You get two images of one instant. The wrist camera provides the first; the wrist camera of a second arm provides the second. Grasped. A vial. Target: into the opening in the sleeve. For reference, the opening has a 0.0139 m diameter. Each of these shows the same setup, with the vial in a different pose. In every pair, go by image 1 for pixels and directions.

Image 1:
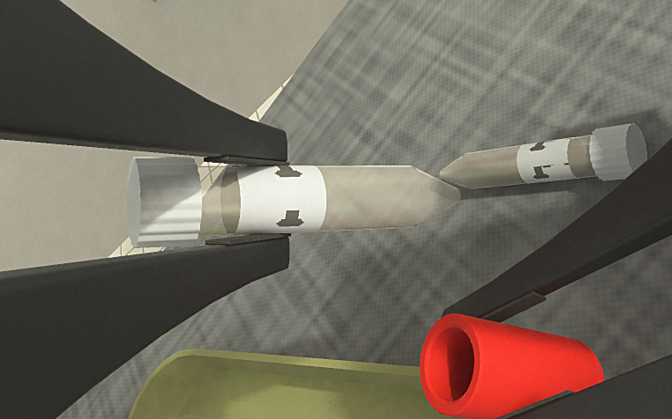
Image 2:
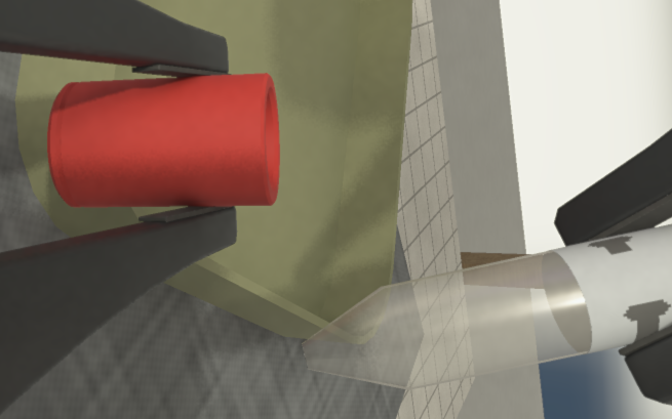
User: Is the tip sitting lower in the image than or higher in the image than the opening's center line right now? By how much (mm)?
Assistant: higher, 32 mm
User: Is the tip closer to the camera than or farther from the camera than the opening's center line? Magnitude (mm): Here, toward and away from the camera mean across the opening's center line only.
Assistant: farther, 1 mm

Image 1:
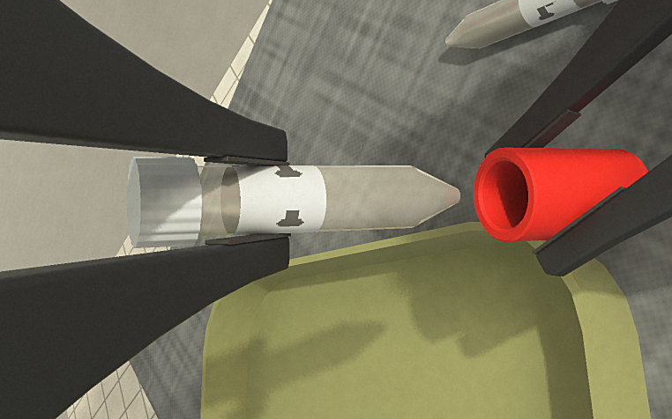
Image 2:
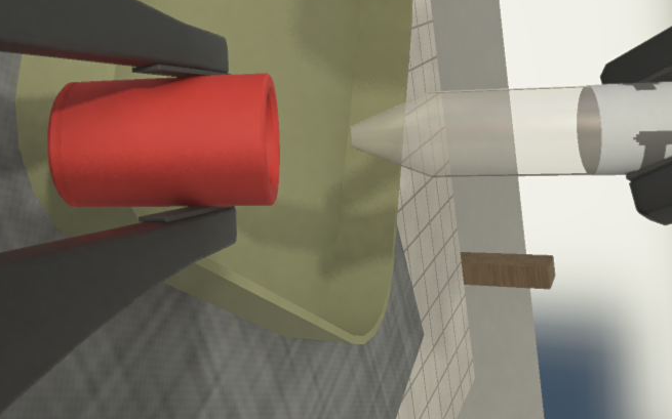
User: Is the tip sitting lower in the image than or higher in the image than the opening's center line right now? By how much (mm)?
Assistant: 0 mm
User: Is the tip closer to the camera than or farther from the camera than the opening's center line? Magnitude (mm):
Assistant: 0 mm

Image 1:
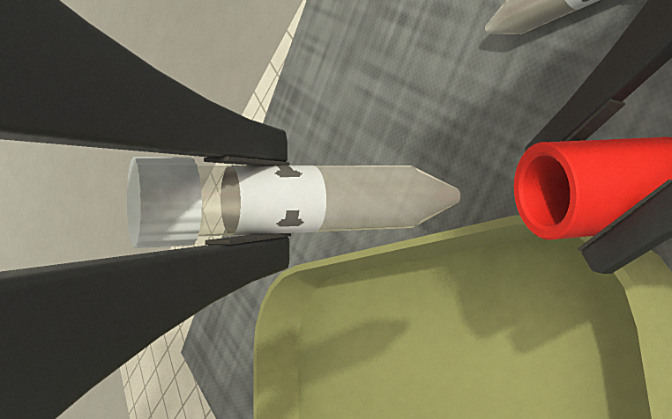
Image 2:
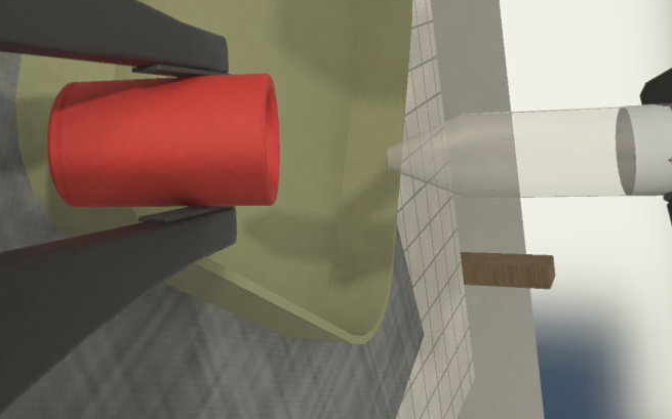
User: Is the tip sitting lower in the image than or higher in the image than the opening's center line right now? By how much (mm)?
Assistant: 0 mm
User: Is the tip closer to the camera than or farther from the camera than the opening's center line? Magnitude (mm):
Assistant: farther, 5 mm
